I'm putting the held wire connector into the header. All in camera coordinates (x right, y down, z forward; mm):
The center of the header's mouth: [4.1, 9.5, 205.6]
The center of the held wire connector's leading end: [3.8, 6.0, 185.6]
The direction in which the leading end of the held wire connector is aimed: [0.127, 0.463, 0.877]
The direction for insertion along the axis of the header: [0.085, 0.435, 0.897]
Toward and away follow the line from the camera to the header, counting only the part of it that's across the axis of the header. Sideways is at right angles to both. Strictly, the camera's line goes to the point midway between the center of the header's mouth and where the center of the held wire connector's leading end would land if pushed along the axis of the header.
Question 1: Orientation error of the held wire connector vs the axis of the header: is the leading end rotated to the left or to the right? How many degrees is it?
2° right
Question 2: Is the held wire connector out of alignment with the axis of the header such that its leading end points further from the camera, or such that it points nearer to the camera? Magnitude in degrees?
2° nearer
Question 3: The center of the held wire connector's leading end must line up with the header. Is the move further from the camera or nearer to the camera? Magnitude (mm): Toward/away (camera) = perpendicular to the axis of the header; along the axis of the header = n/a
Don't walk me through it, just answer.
5.7 mm further
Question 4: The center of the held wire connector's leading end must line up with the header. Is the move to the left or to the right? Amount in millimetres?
0.5 mm left
